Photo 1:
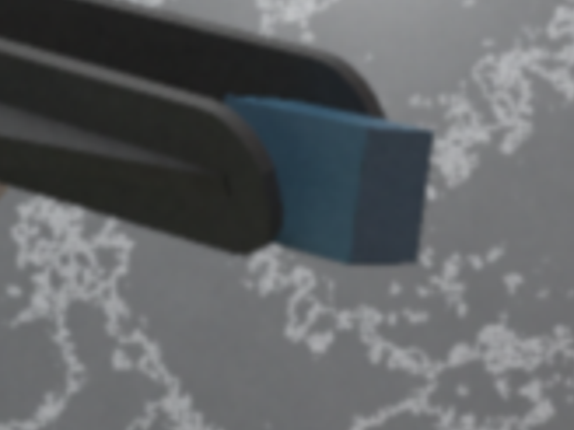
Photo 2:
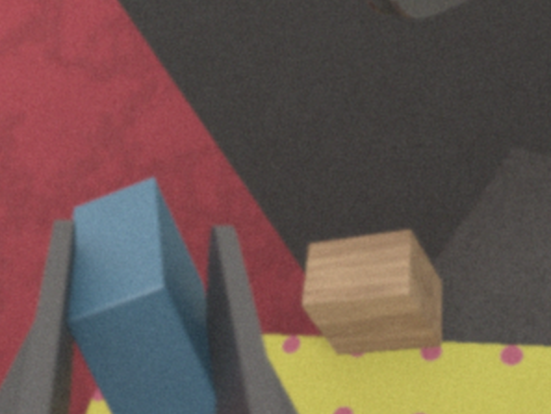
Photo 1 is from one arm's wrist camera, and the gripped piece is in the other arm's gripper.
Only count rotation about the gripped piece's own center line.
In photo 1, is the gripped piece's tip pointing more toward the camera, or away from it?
Toward

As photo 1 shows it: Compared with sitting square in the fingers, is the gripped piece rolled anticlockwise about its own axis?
No
